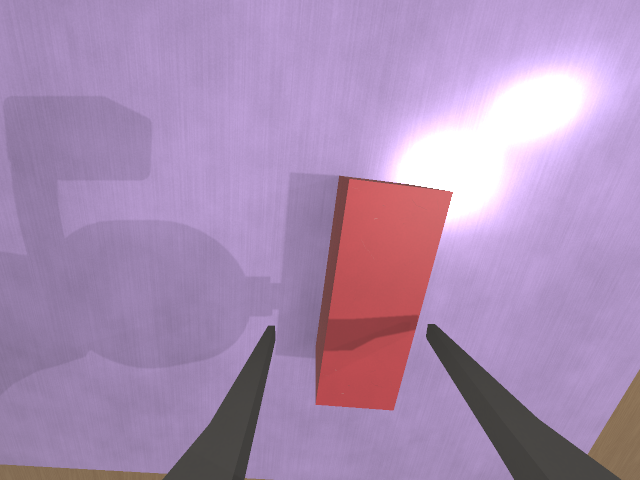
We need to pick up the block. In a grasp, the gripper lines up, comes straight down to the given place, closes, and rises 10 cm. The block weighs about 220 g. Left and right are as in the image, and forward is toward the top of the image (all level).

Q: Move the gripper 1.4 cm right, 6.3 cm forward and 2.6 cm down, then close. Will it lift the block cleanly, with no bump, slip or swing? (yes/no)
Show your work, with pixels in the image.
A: Open fingertips: [304, 187] and [446, 187]
Their height above the table: 2.5 cm
Way in: clear.
The fingers overlap it by 2.0 cm from their tips.
Width at the pads: 4.4 cm
Once gripped, the pads press on it head-on.
Weight: about 220 g
Center of mass: [365, 290], 6.0 cm horizontally from the middle of where it's gripped
The pads can hold that.
Answer: yes
